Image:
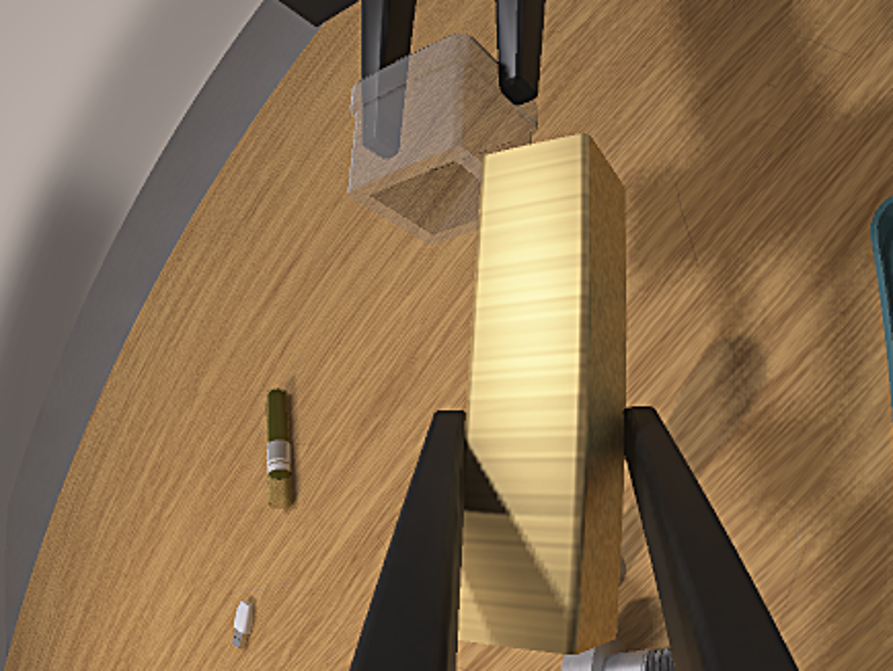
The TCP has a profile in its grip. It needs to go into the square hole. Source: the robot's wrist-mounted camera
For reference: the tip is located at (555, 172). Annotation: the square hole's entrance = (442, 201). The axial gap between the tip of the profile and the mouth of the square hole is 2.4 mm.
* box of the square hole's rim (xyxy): [369, 160, 514, 235]
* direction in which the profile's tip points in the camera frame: [0.05, -0.99, 0.10]
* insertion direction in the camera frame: [0.00, -0.99, 0.14]
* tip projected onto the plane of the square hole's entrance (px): (555, 162)

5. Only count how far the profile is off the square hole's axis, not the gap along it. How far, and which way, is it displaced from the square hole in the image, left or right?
21.2 mm right

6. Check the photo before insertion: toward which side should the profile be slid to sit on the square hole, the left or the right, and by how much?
The left, 21.2 mm

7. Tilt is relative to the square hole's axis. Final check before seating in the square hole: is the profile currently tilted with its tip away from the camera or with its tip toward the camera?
It is tilted with its tip 2.4° toward the camera.

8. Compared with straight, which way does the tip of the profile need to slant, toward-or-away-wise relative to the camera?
Away from the camera

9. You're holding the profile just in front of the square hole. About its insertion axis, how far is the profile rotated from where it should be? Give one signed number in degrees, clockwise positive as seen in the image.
+4.1°

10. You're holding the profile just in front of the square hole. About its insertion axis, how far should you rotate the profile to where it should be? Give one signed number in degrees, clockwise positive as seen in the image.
-4.1°

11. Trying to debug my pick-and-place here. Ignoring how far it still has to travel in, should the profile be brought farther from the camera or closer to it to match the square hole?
Farther

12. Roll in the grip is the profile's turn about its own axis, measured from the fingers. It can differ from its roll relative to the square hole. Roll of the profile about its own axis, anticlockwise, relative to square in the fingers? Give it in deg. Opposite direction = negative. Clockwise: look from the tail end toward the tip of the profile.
27.1

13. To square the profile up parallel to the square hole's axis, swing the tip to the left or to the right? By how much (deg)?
left, 3.3°

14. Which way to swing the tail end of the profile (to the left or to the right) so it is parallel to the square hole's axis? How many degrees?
right, 3.3°
